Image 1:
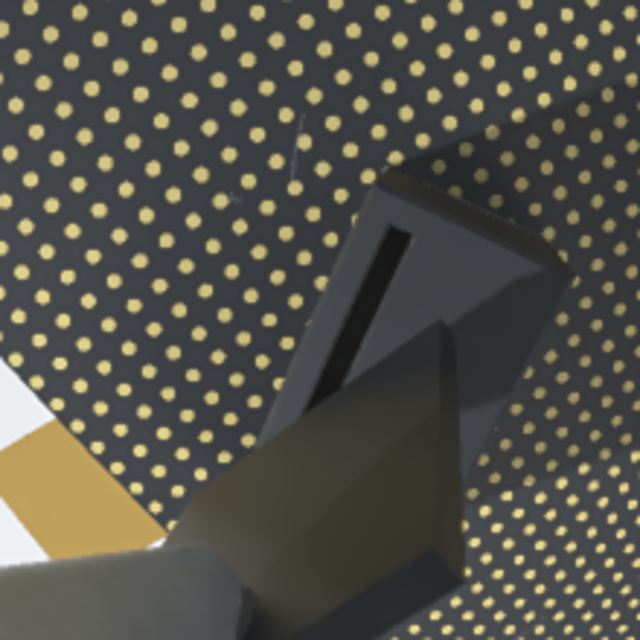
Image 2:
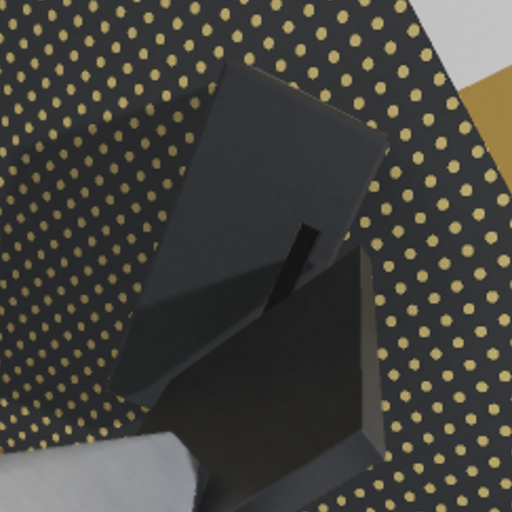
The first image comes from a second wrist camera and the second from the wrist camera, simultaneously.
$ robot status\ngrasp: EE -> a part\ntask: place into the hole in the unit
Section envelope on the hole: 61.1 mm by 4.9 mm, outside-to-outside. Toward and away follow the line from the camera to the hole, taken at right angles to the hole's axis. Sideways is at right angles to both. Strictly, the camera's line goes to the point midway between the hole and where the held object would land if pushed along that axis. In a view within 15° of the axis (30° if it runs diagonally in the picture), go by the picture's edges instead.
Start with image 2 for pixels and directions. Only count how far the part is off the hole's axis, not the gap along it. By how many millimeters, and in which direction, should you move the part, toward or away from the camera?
7.1 mm away from the camera
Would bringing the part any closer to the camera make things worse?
Yes
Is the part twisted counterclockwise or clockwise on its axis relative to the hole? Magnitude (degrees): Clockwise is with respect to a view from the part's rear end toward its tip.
clockwise, 29°
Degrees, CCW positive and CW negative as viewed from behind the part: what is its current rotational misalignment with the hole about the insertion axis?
-29°
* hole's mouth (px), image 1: [337, 367]
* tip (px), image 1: [317, 419]
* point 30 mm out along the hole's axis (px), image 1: [317, 414]
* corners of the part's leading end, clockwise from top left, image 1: [193, 494], [440, 317], [455, 337], [208, 511]
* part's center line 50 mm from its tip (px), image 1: [270, 531]
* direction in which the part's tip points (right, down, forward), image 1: [0.04, -0.36, 0.93]
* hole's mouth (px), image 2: [263, 330]
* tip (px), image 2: [266, 322]
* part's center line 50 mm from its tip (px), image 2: [231, 410]
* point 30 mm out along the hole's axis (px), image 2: [247, 372]
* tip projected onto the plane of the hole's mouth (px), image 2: [272, 307]
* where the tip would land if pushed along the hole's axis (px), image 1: [326, 398]
